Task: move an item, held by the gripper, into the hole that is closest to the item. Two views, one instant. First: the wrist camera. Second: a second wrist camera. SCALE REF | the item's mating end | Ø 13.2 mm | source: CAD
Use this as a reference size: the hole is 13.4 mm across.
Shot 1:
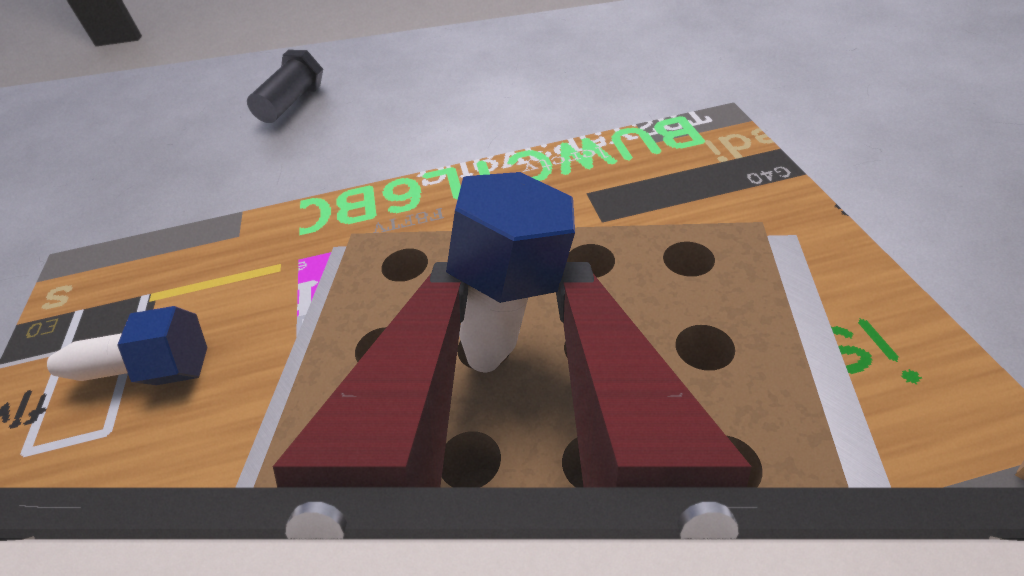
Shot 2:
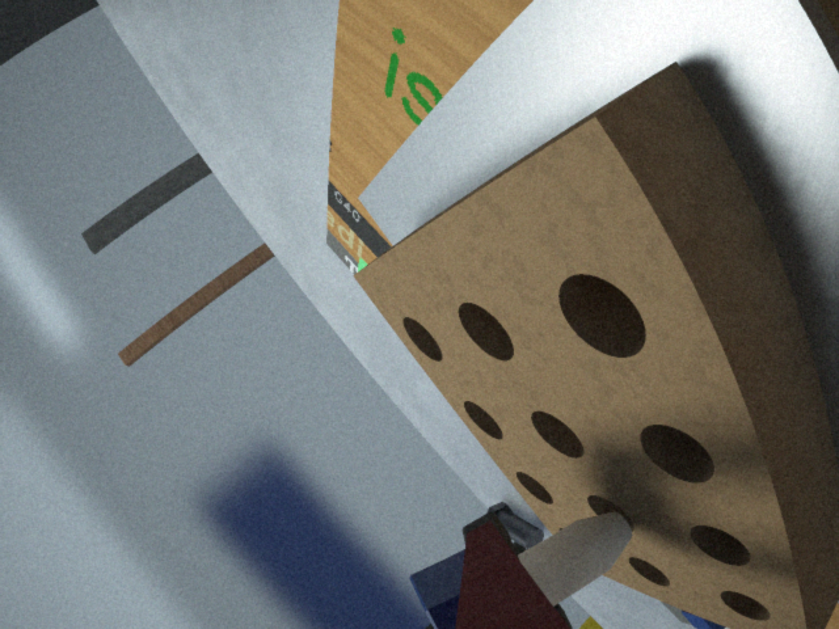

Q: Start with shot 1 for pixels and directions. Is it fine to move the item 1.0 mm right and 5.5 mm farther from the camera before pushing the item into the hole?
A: No. Tilt the item's back end 18 deg left and 5 deg closer to the camera, pivoting on its leading end. Then make that move, and push it straight in.
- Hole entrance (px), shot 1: x=484, y=347
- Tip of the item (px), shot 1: x=483, y=360
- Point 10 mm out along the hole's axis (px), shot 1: x=478, y=321
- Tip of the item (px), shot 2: x=621, y=525
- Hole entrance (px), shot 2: x=610, y=514
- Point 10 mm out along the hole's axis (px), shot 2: x=583, y=548
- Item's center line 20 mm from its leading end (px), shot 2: x=543, y=576
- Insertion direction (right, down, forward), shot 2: [0.72, -0.59, 0.38]
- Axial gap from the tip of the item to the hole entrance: 2.2 mm
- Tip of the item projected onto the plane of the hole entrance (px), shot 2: x=627, y=518
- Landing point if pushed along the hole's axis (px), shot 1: x=484, y=366

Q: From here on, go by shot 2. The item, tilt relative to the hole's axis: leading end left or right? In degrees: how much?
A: 18 deg right

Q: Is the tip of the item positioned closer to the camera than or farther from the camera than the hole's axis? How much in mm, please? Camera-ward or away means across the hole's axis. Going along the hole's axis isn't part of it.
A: 4.2 mm closer
